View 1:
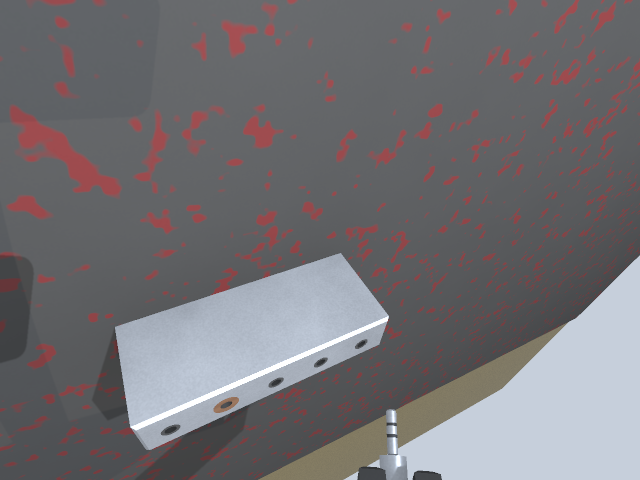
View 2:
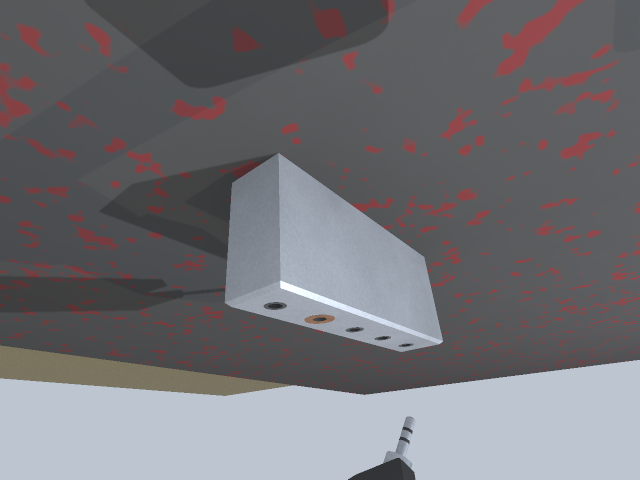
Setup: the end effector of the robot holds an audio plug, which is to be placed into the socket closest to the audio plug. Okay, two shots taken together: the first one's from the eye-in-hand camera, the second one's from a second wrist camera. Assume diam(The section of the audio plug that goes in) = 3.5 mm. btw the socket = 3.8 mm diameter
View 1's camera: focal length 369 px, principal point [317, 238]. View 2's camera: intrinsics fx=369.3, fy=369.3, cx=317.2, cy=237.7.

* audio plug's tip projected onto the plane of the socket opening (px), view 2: [398, 344]
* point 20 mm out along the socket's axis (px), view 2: [415, 400]
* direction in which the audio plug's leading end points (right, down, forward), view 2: [0.44, -0.65, 0.62]
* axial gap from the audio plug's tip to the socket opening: 2.6 cm
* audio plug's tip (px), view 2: [411, 418]
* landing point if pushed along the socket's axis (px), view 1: [352, 349]
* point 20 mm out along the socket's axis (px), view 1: [390, 388]
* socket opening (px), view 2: [406, 345]

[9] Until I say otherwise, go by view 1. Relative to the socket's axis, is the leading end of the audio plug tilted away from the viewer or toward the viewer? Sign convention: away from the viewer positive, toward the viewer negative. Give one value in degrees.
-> -1

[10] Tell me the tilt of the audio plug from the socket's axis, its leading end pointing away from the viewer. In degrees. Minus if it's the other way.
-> -1
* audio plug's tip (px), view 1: [391, 409]
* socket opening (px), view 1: [361, 344]
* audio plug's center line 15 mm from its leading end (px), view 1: [393, 459]
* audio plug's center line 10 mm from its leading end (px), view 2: [402, 446]

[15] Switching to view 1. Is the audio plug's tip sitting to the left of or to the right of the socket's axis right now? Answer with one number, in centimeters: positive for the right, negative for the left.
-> -0.4

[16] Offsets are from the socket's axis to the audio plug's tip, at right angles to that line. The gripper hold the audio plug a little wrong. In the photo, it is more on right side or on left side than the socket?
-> Left side

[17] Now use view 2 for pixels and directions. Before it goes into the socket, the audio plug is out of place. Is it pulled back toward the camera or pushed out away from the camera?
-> Pulled back

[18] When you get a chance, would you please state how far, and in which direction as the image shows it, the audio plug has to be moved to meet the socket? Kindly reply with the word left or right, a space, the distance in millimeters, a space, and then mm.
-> right 3 mm
